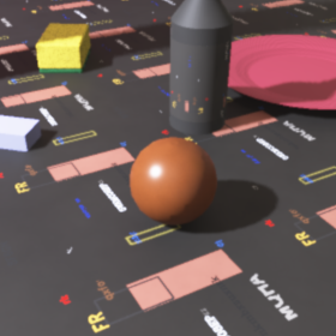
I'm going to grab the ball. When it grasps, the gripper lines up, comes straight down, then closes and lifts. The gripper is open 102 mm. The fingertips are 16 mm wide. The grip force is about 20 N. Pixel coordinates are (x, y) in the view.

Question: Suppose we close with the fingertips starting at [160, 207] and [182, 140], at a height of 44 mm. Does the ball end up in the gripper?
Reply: Yes.
